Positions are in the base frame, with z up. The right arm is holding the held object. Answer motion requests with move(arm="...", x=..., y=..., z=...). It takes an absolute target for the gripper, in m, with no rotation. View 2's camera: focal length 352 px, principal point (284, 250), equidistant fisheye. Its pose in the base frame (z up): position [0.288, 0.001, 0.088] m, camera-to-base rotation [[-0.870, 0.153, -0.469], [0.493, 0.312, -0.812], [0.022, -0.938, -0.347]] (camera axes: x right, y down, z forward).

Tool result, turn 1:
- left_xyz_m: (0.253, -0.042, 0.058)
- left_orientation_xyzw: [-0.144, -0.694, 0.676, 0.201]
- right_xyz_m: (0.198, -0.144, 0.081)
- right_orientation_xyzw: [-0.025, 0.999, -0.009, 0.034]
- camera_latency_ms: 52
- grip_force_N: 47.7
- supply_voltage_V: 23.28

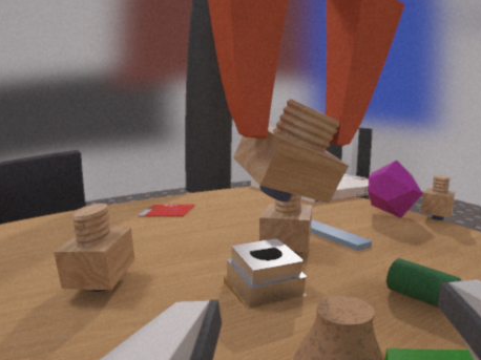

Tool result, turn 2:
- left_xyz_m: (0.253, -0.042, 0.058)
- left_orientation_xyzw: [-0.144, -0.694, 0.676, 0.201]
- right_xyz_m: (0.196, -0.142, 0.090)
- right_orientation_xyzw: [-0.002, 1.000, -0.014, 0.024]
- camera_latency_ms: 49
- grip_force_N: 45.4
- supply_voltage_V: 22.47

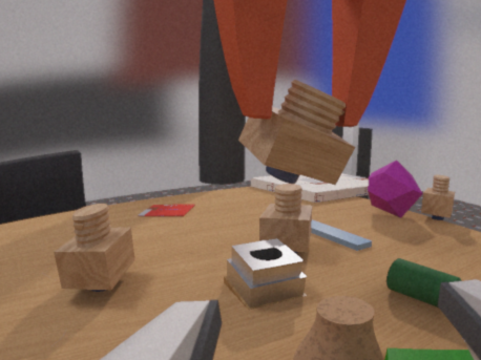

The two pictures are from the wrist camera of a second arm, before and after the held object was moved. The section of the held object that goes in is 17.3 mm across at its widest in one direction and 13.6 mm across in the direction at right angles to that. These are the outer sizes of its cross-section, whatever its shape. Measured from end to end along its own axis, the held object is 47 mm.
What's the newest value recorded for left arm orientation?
[-0.144, -0.694, 0.676, 0.201]
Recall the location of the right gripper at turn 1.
(0.198, -0.144, 0.081)
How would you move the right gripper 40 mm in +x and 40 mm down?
move(arm="right", x=0.236, y=-0.142, z=0.050)
